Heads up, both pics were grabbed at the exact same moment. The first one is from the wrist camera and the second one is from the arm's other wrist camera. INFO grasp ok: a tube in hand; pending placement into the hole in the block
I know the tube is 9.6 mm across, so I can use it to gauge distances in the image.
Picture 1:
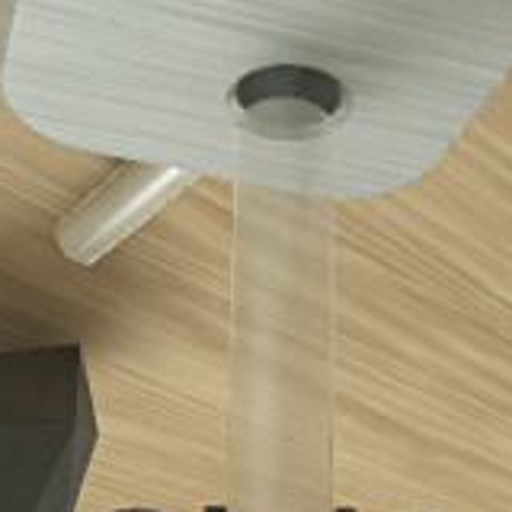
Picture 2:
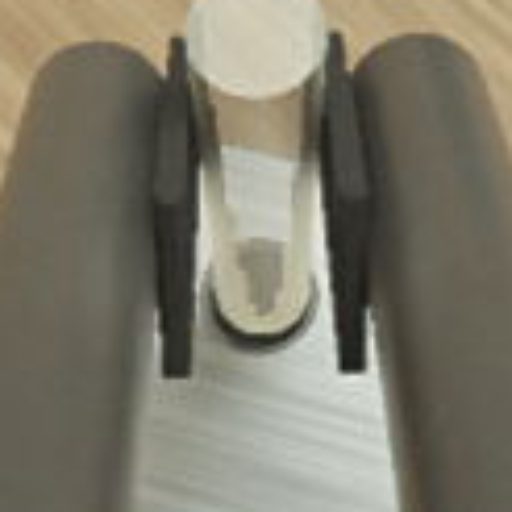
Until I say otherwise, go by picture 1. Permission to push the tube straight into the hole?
Yes. It's lined up and straight, so guide it straight in.
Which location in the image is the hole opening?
(289, 104)
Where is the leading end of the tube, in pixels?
(285, 124)
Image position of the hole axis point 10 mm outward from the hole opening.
(288, 198)
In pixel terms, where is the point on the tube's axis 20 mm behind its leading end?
(282, 315)
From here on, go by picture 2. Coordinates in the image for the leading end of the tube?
(262, 290)
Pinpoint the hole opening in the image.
(259, 295)
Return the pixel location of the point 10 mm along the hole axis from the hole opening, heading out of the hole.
(257, 268)
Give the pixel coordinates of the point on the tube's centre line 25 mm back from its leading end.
(260, 215)
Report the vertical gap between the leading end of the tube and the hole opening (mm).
2.2
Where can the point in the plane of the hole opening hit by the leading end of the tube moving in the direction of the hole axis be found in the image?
(262, 296)
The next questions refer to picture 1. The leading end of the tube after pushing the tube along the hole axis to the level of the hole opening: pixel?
(285, 104)
